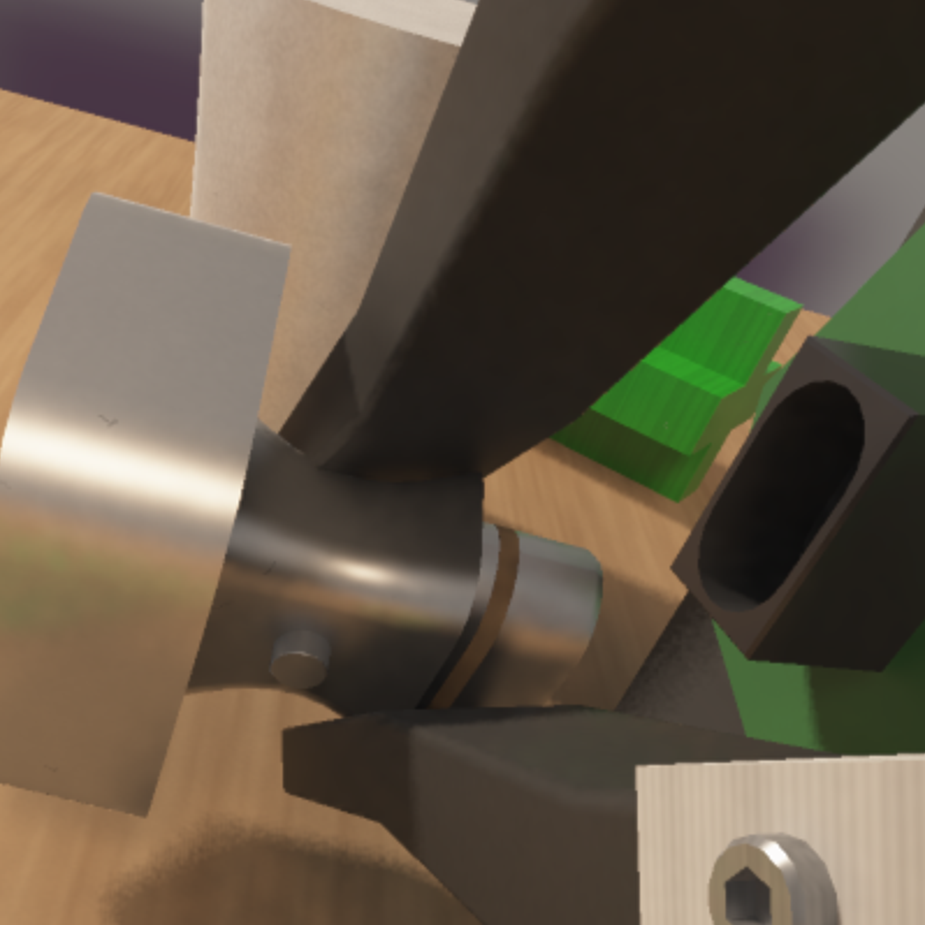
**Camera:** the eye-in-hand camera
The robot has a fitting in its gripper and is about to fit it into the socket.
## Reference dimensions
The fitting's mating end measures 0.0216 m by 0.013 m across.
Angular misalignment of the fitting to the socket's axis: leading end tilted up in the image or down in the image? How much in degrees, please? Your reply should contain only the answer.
8° down
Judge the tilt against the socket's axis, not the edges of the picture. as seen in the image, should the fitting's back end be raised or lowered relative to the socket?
it should be lowered.
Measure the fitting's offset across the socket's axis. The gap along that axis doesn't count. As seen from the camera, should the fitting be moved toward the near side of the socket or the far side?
near
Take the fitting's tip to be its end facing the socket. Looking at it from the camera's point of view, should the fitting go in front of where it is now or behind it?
front
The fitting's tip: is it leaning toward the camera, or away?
toward
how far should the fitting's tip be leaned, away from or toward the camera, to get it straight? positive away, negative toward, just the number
+13°
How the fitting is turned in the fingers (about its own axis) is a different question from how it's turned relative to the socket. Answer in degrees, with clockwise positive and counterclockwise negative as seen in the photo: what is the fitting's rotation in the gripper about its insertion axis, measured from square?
-31°
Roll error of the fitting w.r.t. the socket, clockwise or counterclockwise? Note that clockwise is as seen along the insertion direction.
Clockwise
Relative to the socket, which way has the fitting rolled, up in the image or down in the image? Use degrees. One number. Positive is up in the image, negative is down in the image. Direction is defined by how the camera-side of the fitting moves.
-18
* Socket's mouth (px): (773, 501)
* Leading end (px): (549, 647)
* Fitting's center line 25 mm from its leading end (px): (302, 584)
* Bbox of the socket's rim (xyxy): [698, 381, 864, 612]
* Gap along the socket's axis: 17 mm
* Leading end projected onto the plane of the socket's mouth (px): (695, 660)
